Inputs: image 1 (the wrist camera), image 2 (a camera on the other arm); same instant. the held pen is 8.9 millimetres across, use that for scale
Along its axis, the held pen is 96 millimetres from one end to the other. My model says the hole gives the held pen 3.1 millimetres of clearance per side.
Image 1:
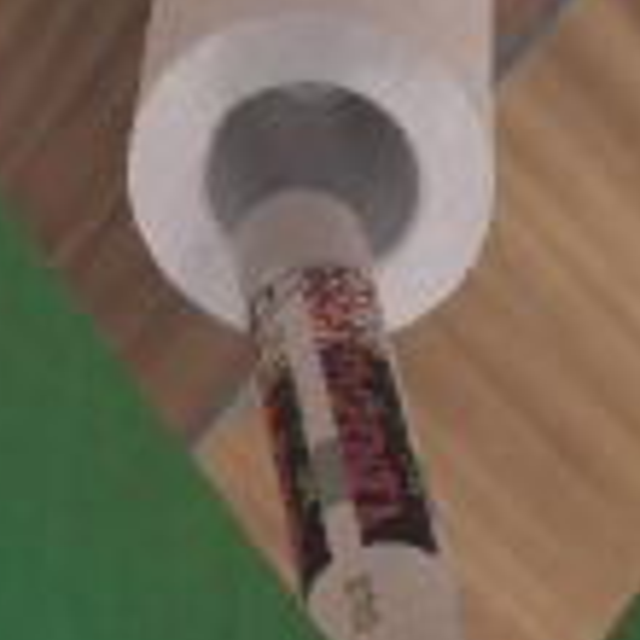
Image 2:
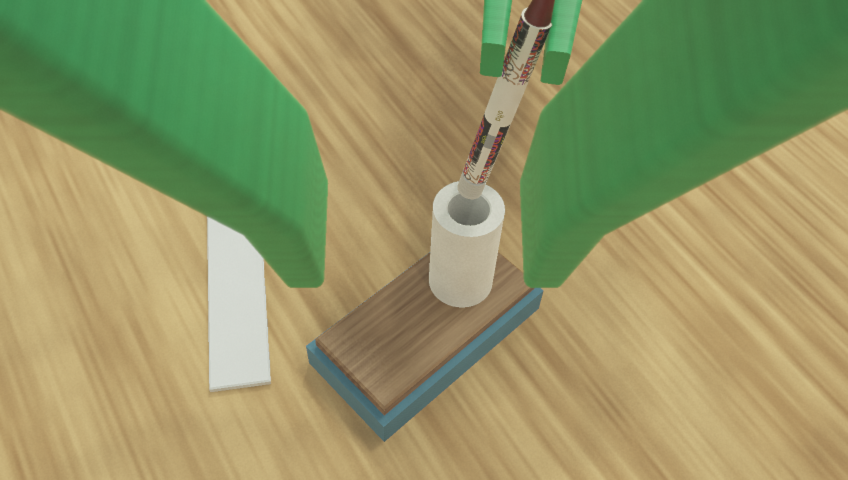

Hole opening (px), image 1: (311,187)
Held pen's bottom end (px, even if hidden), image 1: (296,241)
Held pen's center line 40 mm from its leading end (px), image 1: (386,626)
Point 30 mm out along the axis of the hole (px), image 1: (292,449)
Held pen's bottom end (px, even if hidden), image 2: (469,190)
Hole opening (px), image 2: (468,207)
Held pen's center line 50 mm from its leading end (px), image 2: (509,88)
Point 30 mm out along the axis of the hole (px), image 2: (475,150)
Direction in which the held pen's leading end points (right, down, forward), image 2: [-0.19, 0.56, 0.81]
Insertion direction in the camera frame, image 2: [-0.03, 0.59, 0.81]
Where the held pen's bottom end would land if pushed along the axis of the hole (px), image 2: (467,205)
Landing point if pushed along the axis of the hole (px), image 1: (301,176)
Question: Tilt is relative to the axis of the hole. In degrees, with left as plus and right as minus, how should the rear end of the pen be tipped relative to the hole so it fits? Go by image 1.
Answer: +10°
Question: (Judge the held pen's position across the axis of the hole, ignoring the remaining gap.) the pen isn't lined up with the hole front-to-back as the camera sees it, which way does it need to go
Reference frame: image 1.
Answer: back, away from the camera
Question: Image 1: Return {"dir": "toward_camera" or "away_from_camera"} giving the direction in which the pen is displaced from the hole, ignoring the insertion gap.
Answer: {"dir": "toward_camera"}
